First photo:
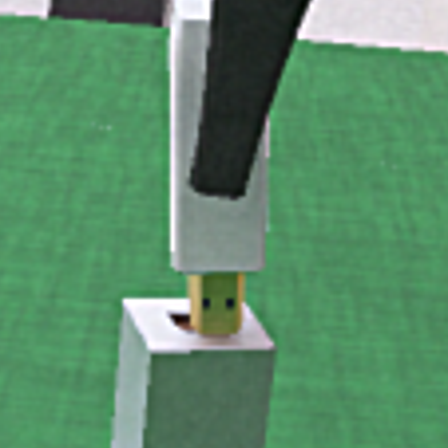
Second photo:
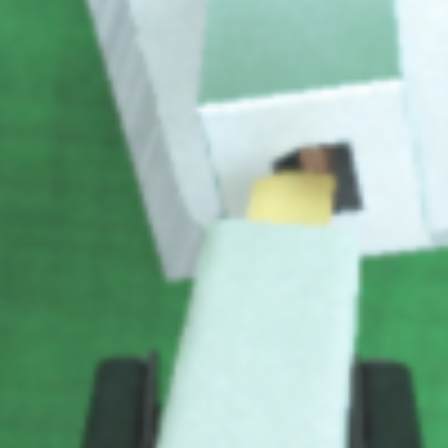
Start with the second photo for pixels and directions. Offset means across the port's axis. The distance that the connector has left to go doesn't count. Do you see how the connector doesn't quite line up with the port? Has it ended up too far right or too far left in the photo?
It's ended up too far left.
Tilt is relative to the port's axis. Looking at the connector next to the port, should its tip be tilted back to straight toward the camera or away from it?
Its tip should be tilted back toward the camera.
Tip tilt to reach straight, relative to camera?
5.5° toward the camera.
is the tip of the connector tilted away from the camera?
yes
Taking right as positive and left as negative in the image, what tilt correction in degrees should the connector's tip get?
-4.3°
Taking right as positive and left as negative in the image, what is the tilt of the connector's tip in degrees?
4.3°
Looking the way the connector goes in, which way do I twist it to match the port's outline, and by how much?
Counterclockwise, 11.3°
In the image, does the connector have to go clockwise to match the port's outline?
No.
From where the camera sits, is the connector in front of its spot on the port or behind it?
behind
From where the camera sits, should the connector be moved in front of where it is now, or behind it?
in front
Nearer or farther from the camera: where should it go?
nearer
